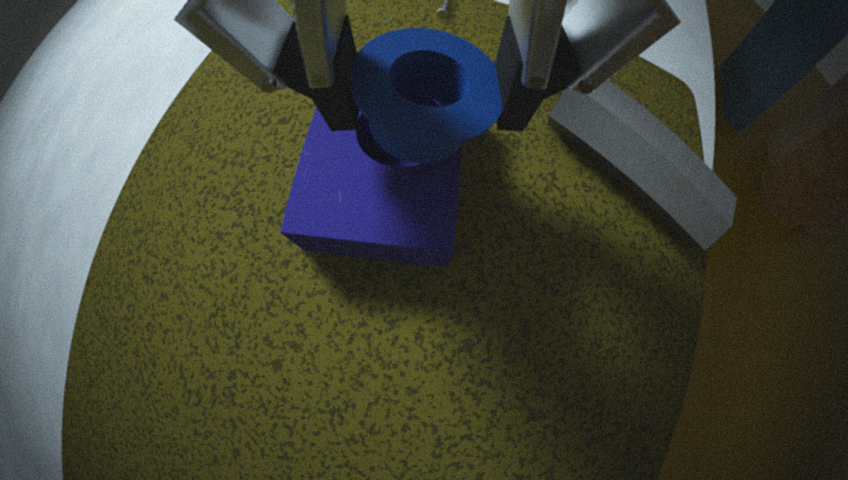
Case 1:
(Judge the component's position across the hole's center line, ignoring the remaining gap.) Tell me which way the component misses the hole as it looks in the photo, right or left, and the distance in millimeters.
Right, 6.3 millimeters

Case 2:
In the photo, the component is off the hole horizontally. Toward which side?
The right side

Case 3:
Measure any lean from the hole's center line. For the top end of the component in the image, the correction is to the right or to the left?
left

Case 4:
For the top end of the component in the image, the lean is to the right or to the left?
right

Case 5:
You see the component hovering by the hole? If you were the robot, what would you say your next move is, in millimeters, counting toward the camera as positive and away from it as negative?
-2.5 mm
